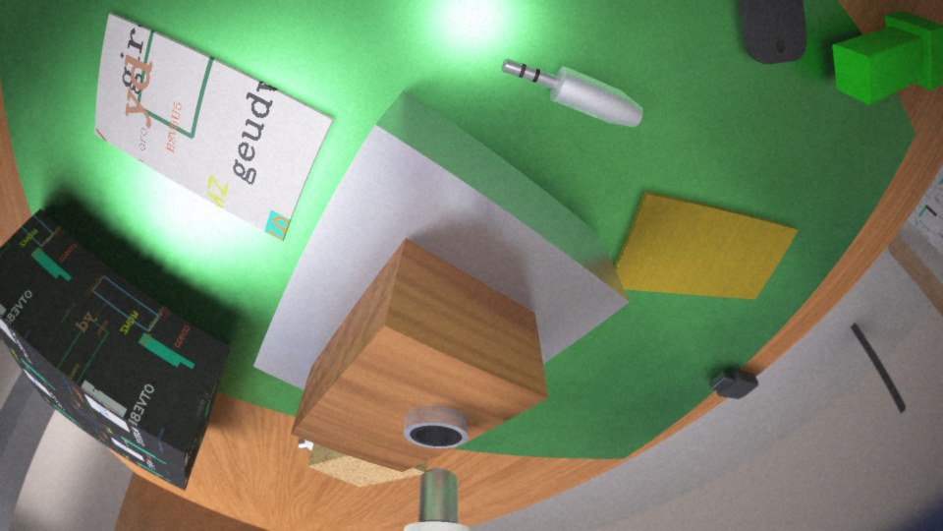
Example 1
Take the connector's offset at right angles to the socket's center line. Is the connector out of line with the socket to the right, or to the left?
right
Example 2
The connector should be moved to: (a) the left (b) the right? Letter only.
a
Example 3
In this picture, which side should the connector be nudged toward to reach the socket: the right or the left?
It should be nudged toward the left.
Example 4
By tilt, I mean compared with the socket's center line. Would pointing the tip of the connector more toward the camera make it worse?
No
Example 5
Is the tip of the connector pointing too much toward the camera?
No
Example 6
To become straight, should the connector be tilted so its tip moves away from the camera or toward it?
It should be tilted so its tip moves toward the camera.
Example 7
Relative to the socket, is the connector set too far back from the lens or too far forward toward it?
Too far back from the lens, 5 mm.
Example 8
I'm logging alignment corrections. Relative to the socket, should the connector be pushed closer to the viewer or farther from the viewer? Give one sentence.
It should be pushed closer to the viewer.
